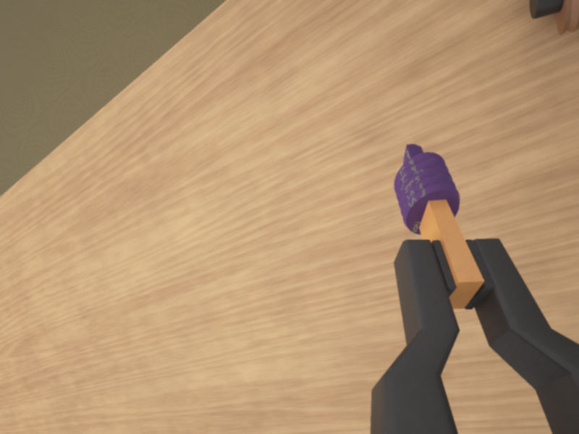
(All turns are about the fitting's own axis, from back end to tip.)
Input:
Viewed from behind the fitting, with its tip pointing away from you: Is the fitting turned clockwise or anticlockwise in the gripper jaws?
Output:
Anticlockwise
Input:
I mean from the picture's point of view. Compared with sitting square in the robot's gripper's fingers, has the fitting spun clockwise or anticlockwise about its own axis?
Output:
Anticlockwise
